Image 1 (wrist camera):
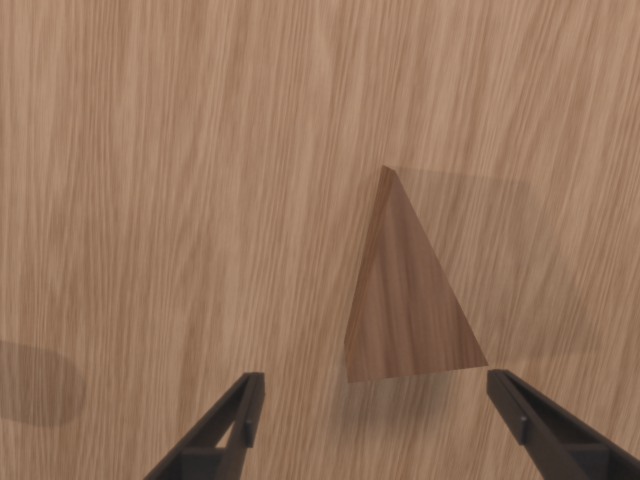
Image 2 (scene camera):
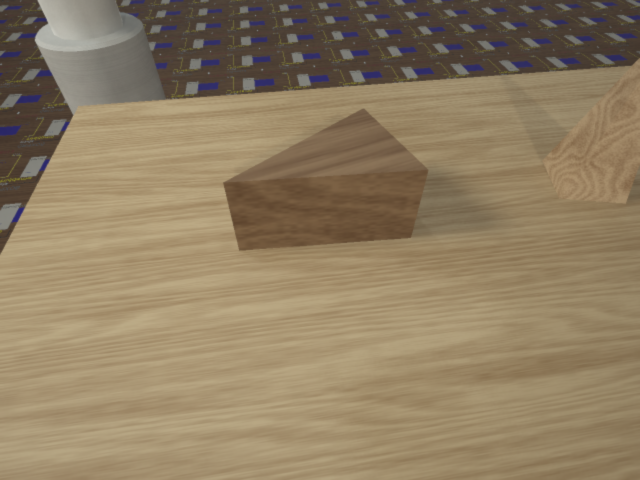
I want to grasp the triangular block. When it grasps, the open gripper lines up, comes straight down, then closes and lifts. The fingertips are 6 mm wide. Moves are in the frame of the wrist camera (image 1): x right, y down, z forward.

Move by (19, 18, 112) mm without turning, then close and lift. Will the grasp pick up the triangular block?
No

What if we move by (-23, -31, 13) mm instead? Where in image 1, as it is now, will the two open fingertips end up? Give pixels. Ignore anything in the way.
(175, 243) and (374, 240)

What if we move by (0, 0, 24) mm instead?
(274, 358) and (456, 356)

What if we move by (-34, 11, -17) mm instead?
(75, 464) and (334, 462)
